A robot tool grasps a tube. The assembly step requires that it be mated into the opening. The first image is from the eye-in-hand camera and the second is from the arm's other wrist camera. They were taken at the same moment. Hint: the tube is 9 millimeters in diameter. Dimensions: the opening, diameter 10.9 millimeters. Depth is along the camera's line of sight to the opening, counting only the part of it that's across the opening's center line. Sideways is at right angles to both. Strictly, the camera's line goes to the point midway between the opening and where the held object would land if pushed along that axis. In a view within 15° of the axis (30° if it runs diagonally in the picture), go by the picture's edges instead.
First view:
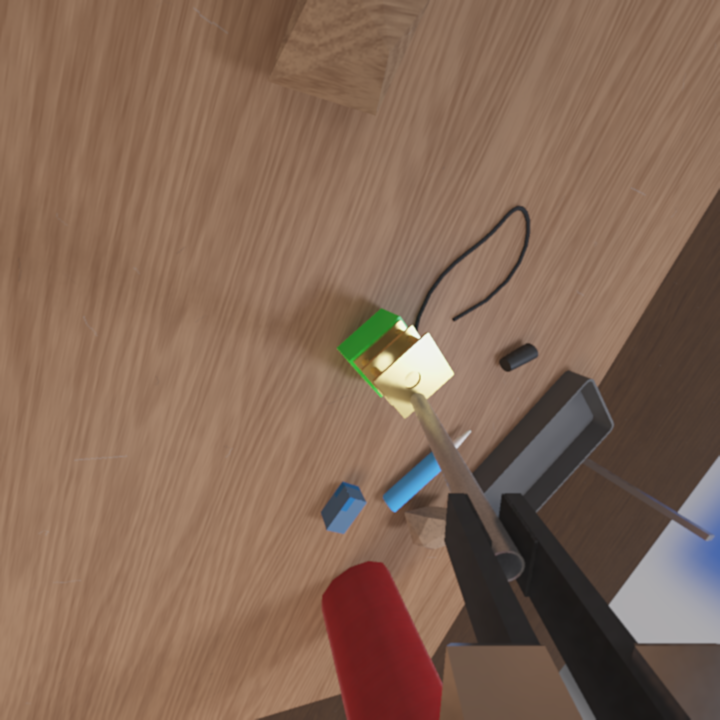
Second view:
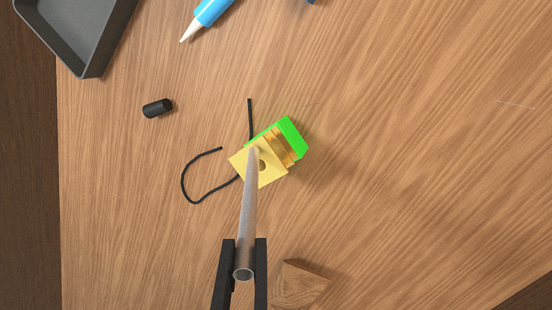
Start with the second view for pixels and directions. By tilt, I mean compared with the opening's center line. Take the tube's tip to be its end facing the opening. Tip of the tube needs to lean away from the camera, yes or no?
No
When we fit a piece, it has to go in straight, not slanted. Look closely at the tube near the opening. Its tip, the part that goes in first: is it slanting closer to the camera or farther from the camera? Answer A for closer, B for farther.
B
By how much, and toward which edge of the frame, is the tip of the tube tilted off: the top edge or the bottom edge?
21° toward the top edge
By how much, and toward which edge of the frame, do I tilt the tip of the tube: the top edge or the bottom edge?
21° toward the bottom edge
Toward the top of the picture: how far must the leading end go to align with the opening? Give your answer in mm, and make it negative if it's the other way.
-10
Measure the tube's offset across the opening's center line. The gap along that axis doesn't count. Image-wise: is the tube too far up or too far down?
Too far up
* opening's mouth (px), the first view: (412, 379)
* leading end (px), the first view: (418, 400)
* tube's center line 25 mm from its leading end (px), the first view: (427, 418)
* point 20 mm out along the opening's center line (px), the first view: (433, 395)
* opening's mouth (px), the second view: (259, 165)
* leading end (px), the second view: (254, 151)
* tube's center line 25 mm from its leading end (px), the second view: (252, 169)
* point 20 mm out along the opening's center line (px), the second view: (248, 176)
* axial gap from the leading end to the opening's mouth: 3 mm
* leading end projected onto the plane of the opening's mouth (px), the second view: (255, 150)
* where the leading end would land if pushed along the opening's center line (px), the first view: (415, 397)
